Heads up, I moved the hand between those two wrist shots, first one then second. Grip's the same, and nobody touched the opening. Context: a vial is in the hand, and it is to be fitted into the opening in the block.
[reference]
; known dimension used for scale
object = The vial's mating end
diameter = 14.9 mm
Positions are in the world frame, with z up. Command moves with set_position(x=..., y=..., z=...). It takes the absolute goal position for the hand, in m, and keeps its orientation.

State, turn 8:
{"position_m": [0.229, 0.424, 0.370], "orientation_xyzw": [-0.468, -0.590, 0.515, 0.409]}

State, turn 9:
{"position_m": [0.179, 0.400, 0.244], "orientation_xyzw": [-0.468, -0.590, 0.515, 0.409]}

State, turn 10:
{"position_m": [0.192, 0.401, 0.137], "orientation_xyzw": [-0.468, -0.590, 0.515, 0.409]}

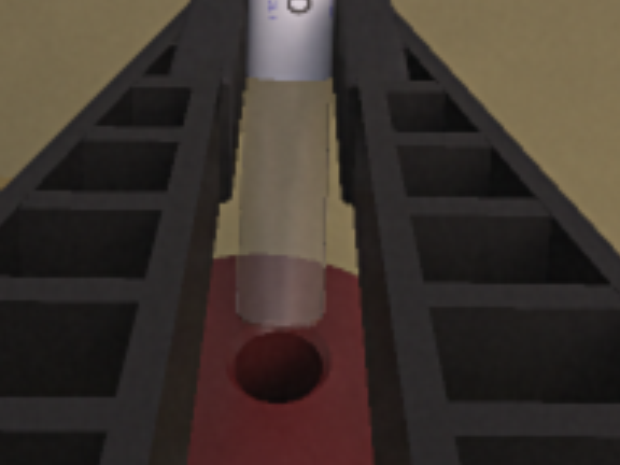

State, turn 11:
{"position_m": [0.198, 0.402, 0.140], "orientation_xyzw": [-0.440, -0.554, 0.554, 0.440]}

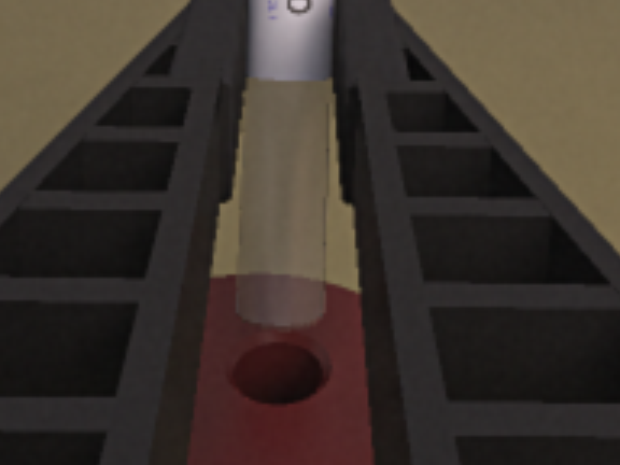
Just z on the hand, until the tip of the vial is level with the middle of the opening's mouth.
set_position(x=0.198, y=0.402, z=0.130)

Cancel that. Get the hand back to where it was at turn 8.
set_position(x=0.229, y=0.424, z=0.370)
